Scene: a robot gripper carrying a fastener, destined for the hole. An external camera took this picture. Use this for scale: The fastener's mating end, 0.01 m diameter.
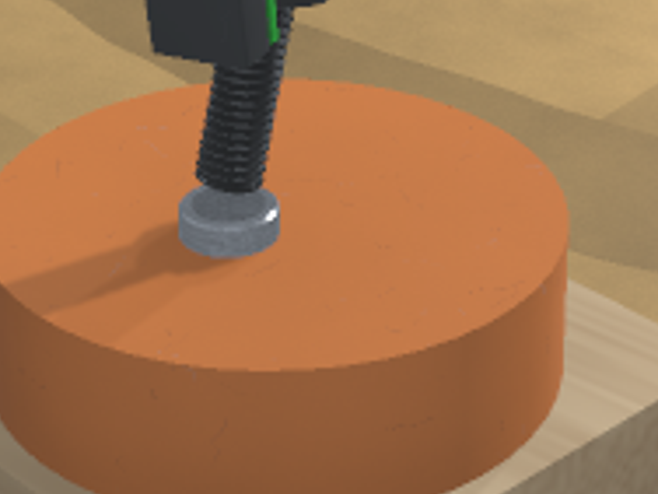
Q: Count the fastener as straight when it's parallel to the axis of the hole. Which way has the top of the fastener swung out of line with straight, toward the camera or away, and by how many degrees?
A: Away from the camera, 5°
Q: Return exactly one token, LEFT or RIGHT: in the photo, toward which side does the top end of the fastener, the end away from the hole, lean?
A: RIGHT
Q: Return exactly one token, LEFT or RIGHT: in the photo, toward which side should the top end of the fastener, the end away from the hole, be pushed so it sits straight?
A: LEFT
